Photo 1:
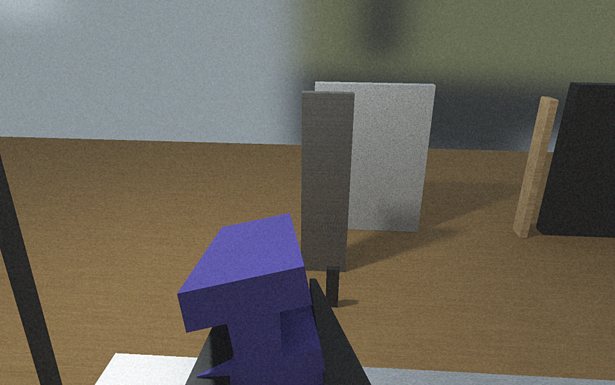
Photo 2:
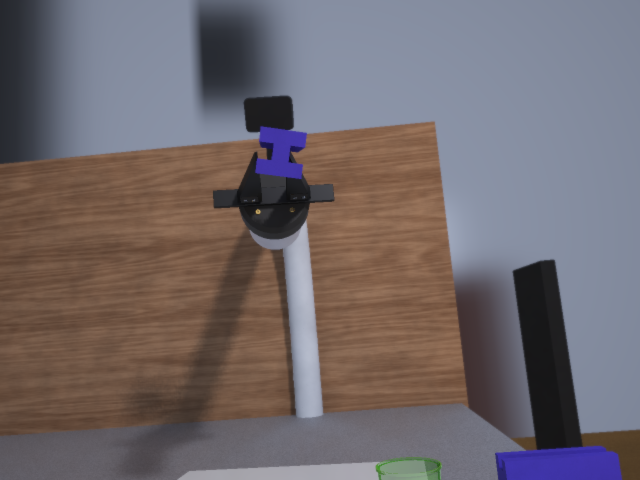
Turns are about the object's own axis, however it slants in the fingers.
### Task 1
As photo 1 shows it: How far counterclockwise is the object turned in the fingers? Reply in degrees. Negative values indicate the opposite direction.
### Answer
10
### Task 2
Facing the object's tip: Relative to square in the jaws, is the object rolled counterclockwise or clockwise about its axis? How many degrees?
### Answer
clockwise, 10°
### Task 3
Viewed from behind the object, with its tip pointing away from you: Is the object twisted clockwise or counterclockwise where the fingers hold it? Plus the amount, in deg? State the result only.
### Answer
counterclockwise, 10°
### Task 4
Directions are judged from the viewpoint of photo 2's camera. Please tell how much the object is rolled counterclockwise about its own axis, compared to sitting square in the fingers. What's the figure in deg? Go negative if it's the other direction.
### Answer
-10
